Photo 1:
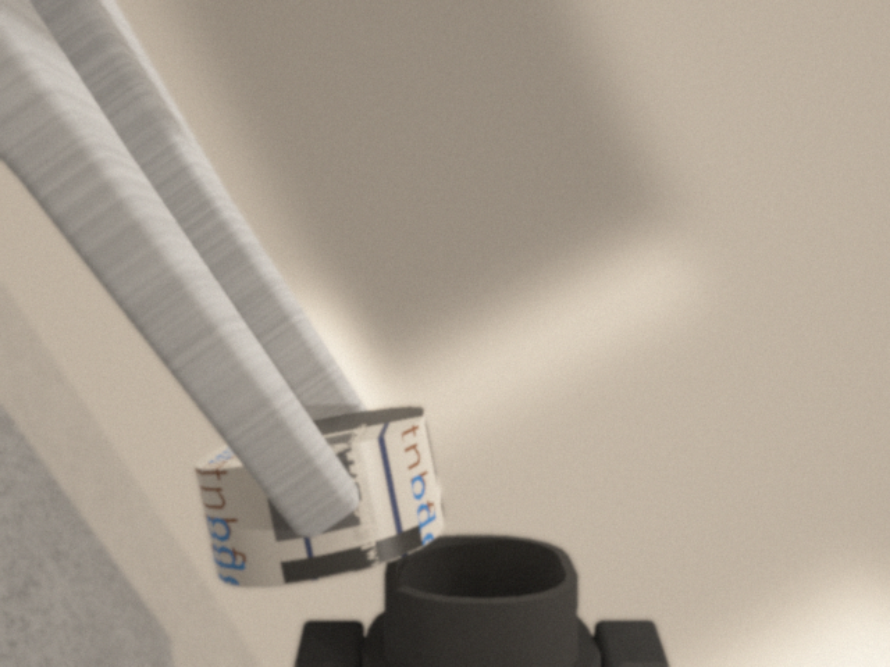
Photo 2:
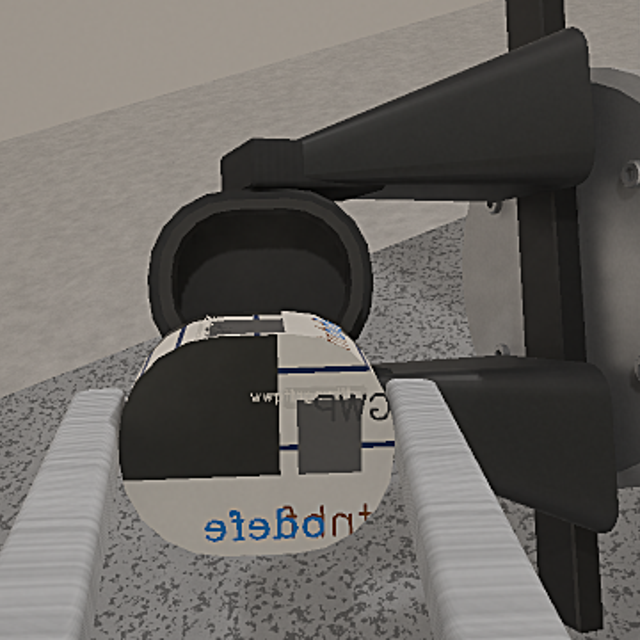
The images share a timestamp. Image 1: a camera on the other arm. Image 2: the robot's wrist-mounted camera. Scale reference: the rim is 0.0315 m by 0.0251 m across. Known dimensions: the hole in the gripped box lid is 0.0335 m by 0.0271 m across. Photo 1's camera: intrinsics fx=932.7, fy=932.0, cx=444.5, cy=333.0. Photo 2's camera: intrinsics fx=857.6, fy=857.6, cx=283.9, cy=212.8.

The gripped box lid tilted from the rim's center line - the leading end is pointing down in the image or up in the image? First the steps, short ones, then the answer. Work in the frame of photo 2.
Leading end at (256, 410)
10 mm back along its center line: (257, 434)
If it were straight, that would be at (256, 420)
The difference has a component of 14.2 px down in the image
At about 7.46 px/mm, that's 14.2 / 7.46 = 1.9 mm
Its rear end leans asin(1.9 / 10) = 11° that way, so its leading end points up in the image
So: up
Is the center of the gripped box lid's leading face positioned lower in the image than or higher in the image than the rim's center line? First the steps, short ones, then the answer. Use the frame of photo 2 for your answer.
Leading end at (256, 410), rim at (261, 280)
Gap along the axis ≈ 2.9 mm
Pushed straight on, it lands at (256, 408)
Its miss has a component of 127.8 px down in the image
Scale that way ≈ 6.61 px/mm
Offset = 127.8 / 6.61 = 19.3 mm
So: lower
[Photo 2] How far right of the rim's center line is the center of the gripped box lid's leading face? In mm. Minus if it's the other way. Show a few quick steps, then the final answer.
Leading end at (256, 410), rim at (261, 280)
Gap along the axis ≈ 2.9 mm
Pushed straight on, it lands at (256, 408)
Its miss has a component of 4.9 px left
Scale that way ≈ 6.55 px/mm
Offset = 4.9 / 6.55 = 0.7 mm
So: -0.7
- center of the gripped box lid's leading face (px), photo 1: (336, 540)
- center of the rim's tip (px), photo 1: (479, 564)
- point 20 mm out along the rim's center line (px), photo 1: (479, 415)
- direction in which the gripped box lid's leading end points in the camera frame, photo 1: [0.19, 0.98, 0.04]
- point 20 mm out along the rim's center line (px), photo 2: (263, 277)
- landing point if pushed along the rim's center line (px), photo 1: (336, 561)
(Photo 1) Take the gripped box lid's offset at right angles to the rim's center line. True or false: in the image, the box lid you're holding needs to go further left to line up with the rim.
False
